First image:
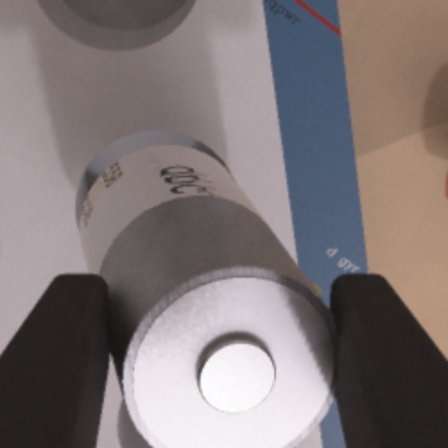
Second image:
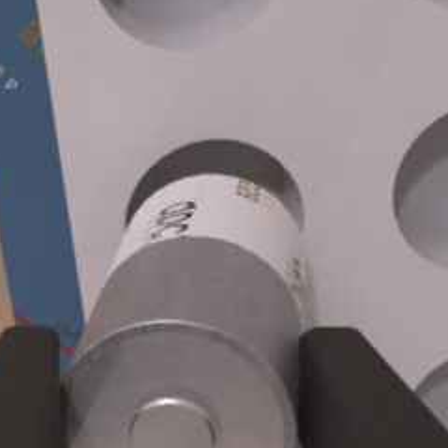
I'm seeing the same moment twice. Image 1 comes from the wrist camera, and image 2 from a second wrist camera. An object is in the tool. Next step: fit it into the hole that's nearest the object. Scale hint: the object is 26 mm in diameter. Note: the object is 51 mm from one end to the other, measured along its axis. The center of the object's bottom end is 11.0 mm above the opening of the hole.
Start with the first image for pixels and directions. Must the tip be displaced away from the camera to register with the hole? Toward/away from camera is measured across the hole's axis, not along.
yes

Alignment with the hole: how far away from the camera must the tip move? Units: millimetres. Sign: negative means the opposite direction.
1.4

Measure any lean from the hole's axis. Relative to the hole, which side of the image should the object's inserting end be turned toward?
Right

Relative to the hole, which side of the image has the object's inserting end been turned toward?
Left

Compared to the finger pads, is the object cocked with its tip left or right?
left
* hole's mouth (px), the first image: [157, 210]
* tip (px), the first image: [164, 225]
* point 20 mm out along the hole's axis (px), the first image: [152, 254]
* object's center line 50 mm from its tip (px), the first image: [235, 373]
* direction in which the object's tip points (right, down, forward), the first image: [-0.19, -0.30, 0.93]
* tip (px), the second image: [212, 261]
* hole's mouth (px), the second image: [214, 225]
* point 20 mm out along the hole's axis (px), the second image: [231, 277]
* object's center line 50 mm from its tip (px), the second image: [173, 433]
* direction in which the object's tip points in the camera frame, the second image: [0.20, -0.41, 0.89]
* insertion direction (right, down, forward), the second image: [0.01, -0.42, 0.91]
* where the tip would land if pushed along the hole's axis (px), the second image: [204, 233]
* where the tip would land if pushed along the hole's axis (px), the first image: [166, 202]

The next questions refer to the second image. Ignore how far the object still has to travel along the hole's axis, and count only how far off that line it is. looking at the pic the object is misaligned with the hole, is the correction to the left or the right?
to the right
